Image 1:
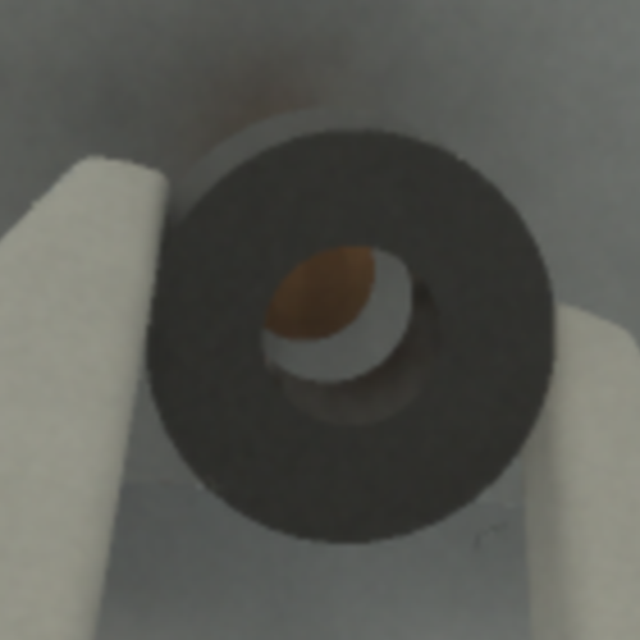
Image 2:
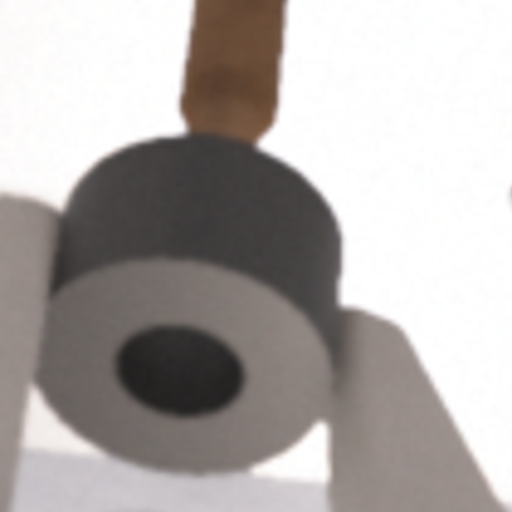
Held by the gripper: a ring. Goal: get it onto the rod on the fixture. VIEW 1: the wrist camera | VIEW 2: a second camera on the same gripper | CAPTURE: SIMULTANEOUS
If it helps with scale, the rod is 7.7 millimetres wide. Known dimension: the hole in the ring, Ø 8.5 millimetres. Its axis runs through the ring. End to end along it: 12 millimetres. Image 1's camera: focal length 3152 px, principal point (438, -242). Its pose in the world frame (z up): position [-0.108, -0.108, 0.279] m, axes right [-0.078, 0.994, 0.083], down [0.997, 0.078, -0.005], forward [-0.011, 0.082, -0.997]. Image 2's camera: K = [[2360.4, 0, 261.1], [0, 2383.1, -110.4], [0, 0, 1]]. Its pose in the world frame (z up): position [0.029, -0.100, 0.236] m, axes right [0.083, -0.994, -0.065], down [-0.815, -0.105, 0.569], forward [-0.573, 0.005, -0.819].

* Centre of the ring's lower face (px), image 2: (203, 238)
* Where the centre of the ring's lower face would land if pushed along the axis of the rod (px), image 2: (216, 128)
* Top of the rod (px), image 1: (306, 276)
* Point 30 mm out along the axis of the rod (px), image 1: (333, 381)
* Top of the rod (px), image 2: (226, 121)
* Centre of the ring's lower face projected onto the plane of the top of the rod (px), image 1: (319, 264)
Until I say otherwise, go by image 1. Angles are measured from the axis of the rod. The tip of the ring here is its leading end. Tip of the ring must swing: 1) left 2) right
2
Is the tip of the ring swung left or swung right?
It's swung left.
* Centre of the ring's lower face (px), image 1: (329, 298)
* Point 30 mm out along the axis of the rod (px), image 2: (188, 444)
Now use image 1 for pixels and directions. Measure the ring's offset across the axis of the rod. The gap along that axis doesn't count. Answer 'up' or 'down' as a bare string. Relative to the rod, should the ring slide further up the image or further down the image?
down
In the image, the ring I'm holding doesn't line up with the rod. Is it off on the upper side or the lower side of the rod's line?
upper
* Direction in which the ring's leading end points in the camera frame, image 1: [-0.12, 0.02, 0.99]
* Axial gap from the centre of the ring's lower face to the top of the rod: 11.3 mm
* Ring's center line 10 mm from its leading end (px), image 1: (348, 329)
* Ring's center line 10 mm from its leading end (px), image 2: (183, 348)
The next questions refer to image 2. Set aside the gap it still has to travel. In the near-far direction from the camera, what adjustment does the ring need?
Move it nearer the camera.
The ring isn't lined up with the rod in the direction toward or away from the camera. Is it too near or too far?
Too far
